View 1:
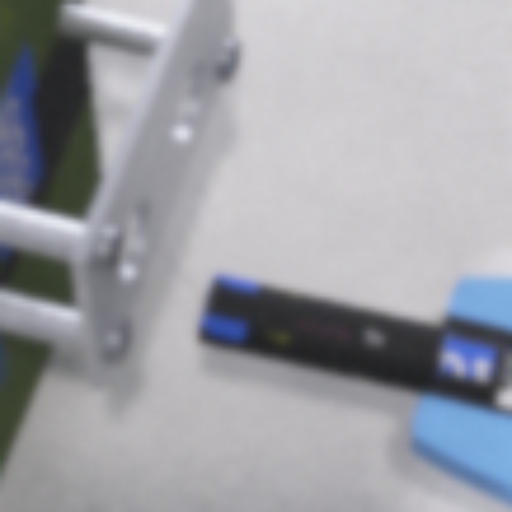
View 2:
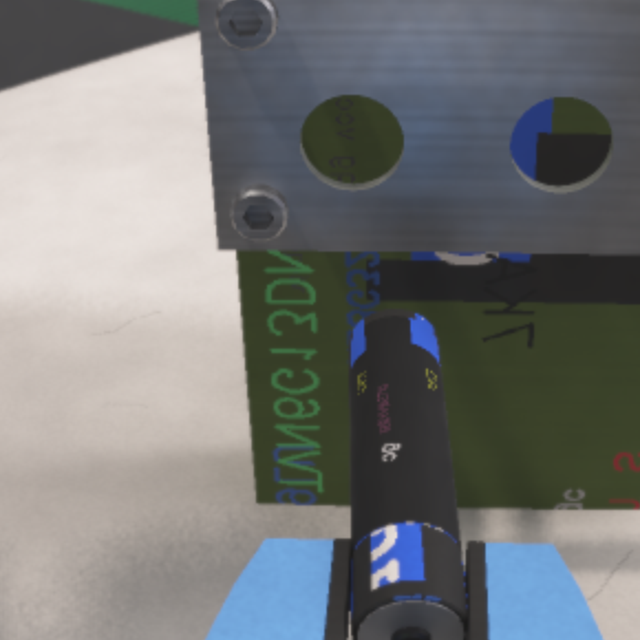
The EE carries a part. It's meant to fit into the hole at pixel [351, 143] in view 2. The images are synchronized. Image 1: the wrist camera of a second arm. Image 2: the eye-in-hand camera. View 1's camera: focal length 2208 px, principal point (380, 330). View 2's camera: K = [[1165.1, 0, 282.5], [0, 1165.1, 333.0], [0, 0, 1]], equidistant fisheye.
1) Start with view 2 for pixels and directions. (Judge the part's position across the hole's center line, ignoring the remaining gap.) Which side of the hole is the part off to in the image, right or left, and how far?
Right, 6.4 mm
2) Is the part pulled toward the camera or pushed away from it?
pushed
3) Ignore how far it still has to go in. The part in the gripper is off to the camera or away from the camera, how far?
Away from the camera, 21.6 mm.
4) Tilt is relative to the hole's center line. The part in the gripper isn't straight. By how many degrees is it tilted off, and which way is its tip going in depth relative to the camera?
3°, tip toward the camera
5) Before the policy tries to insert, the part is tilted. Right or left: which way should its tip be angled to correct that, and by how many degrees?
Right, 4 degrees
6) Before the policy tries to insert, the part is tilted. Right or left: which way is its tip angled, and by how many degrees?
Left, 4 degrees
